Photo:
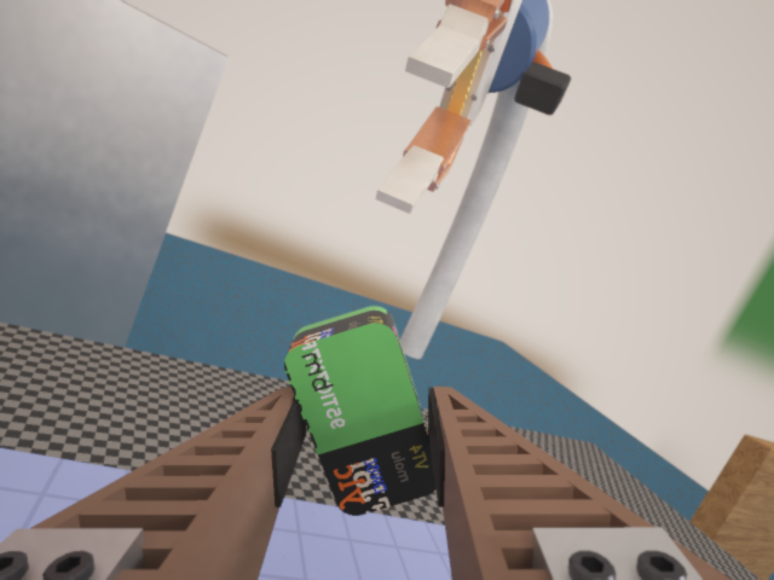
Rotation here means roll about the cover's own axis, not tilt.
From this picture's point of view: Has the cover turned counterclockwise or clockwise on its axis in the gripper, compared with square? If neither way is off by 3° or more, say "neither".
Counterclockwise
